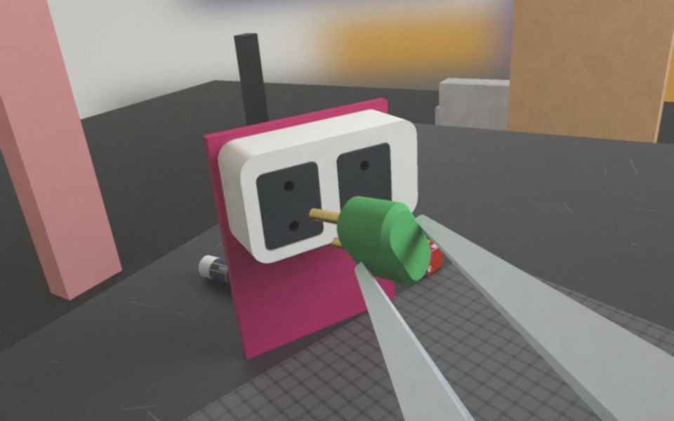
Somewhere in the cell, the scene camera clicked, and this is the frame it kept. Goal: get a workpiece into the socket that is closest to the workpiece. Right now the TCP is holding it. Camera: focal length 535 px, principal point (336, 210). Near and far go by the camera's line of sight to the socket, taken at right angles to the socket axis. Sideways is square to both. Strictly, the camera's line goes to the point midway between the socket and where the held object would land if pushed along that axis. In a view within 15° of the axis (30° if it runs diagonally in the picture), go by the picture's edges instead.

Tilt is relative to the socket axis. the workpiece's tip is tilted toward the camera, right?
yes
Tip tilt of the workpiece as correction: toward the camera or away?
As correction, the tip should be tilted 11° away from the camera.
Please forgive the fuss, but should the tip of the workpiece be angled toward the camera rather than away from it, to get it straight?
No
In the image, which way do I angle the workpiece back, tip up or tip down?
Tip up
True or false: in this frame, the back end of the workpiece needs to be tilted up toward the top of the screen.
False
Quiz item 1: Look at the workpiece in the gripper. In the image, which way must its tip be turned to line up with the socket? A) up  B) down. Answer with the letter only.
A
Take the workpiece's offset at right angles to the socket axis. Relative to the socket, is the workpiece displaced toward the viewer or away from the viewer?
Toward the viewer
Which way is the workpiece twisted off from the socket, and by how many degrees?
Counterclockwise, 32°
